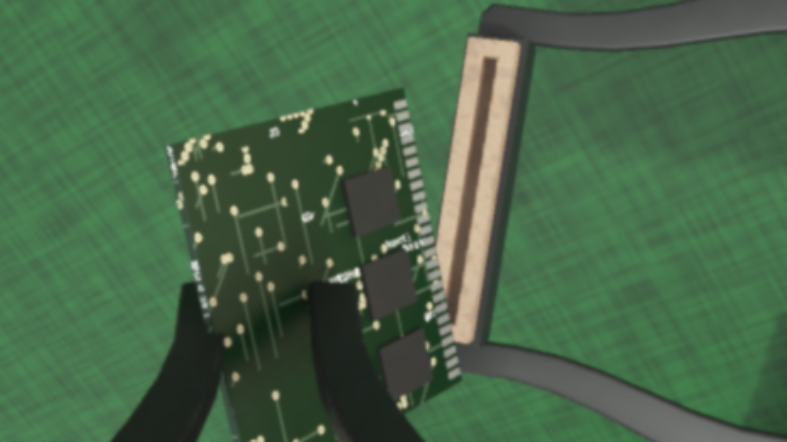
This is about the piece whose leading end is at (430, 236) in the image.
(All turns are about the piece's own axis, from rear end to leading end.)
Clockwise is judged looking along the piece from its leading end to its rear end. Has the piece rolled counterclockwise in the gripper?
No
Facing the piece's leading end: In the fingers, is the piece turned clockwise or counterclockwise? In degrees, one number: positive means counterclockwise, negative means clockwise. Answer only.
-17
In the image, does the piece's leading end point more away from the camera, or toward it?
Away
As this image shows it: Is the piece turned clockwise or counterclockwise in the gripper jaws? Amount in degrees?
17 degrees counterclockwise
